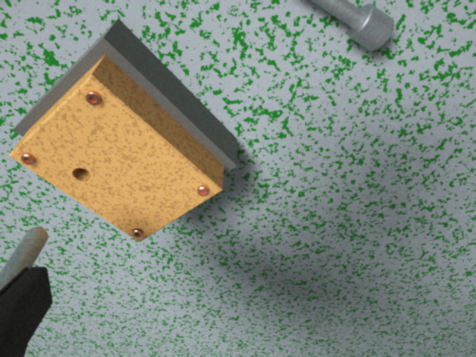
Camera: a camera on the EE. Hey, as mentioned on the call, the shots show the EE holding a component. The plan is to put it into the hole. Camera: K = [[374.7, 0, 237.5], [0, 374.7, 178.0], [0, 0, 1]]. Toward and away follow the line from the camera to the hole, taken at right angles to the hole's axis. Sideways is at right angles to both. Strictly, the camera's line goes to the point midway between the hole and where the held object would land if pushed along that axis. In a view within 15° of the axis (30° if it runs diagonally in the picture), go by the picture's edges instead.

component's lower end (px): [41, 230]
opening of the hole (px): [82, 175]
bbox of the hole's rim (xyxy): [73, 168, 91, 182]
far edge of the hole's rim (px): [79, 181]
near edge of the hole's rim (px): [85, 169]
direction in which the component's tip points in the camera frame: [0.03, -0.61, 0.80]
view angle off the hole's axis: 45°
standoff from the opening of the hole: 30.7 mm
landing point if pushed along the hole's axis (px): [73, 170]
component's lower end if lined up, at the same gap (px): [52, 235]
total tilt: 3°
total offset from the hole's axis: 3.8 mm
